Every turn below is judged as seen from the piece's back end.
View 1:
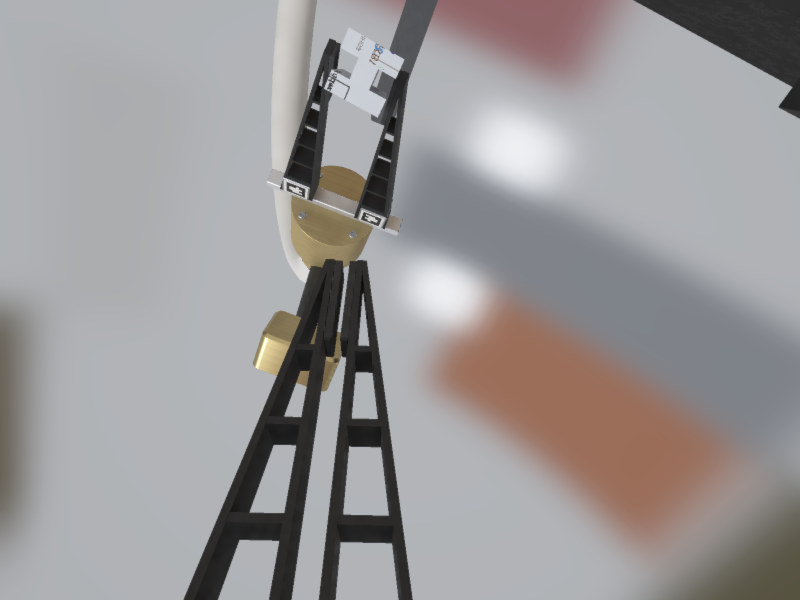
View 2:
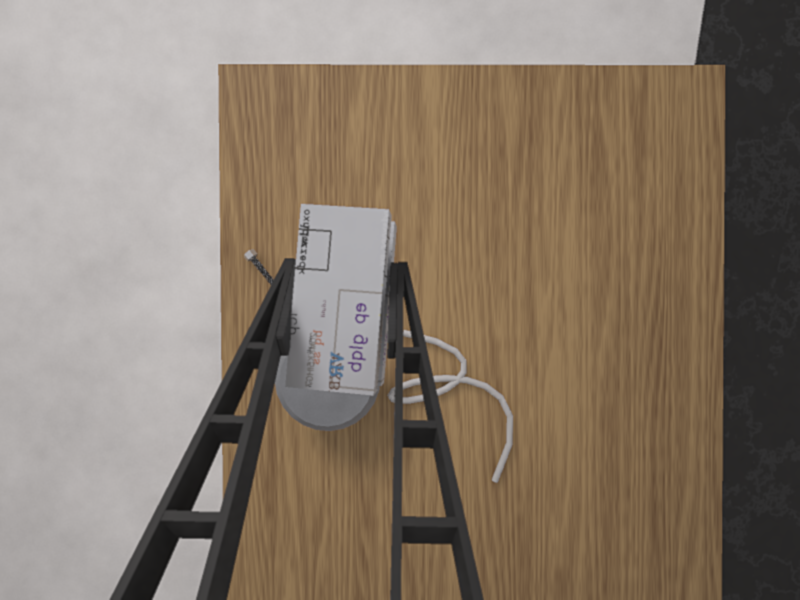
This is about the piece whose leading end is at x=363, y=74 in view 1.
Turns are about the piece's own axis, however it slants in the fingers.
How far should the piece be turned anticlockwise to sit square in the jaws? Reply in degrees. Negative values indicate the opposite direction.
-6
